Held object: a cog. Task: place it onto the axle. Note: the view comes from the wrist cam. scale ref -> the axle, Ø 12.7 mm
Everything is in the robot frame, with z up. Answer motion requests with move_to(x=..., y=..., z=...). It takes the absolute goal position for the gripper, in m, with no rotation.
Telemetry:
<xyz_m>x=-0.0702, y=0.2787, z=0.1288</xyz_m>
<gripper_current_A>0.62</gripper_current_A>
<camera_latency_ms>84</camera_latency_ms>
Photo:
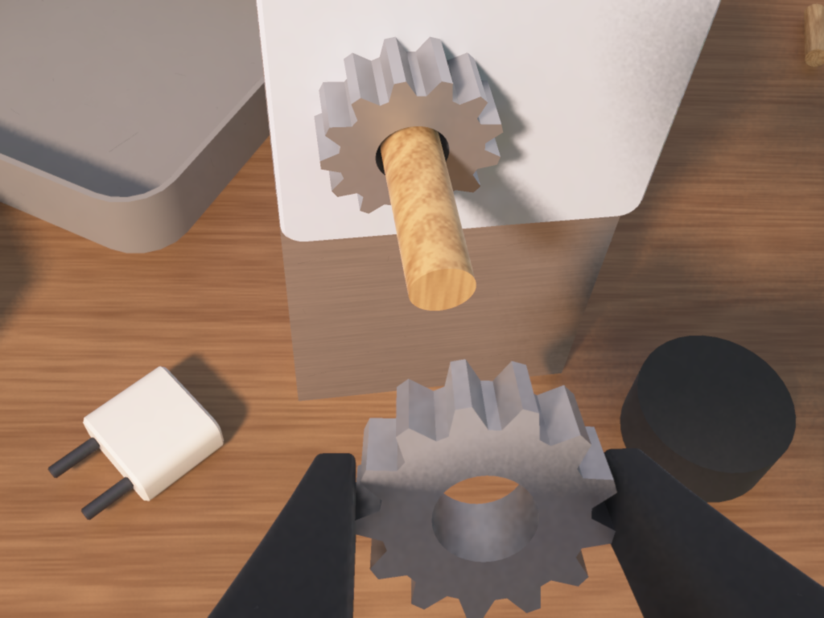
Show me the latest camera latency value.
84 ms
